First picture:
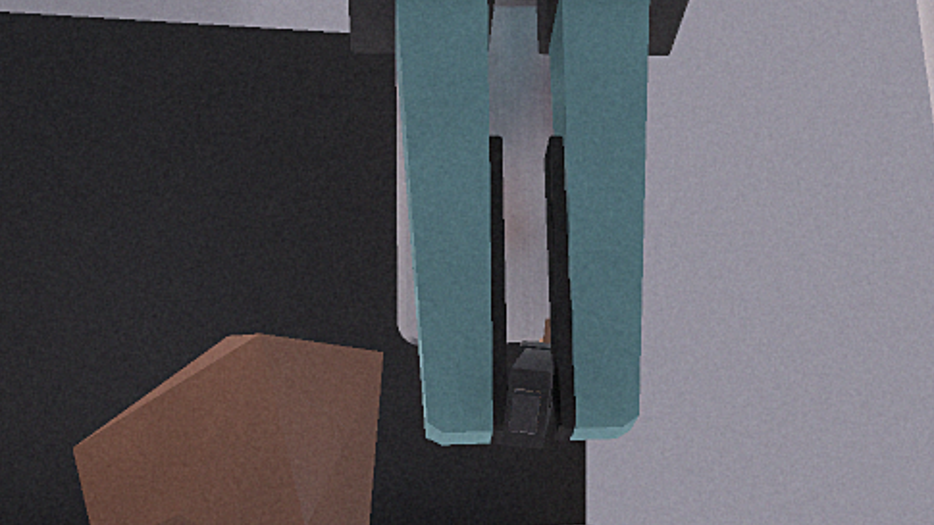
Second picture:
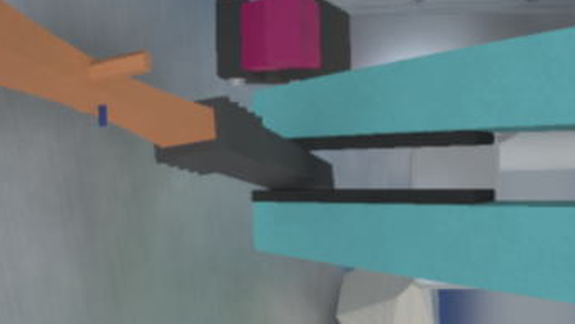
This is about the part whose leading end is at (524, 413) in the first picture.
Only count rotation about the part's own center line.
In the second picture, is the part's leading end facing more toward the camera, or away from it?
Away
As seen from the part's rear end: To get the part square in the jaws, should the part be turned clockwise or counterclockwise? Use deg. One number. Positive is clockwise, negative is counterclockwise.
7
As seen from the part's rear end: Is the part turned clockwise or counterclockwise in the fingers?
Counterclockwise
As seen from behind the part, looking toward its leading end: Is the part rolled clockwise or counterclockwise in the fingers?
Counterclockwise
